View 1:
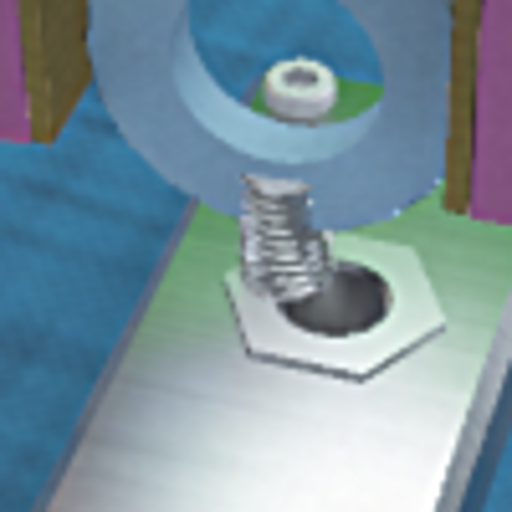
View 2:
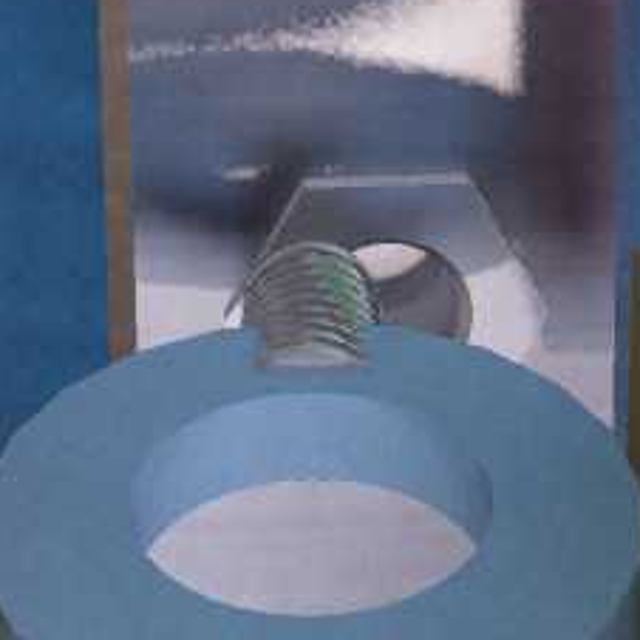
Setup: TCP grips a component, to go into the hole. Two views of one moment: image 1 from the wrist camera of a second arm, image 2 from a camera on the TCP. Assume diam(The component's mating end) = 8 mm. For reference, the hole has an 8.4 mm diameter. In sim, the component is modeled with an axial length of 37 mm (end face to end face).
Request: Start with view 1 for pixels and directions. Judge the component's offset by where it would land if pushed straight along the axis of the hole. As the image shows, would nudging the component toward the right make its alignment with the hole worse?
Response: No

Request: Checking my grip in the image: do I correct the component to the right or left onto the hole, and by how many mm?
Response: Right, 3.9 mm

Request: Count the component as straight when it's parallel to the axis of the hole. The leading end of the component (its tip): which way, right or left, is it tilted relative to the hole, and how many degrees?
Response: Right, 3°

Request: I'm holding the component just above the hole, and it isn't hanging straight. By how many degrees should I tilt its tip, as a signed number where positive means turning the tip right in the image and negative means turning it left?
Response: -3°

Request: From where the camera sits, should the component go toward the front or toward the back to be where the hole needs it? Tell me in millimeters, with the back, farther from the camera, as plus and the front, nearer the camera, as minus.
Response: -2.3 mm

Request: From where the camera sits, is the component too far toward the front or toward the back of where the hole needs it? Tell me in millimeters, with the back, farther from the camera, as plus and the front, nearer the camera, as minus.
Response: +2.3 mm

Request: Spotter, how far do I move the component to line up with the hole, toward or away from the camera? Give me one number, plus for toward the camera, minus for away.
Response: +2.3 mm
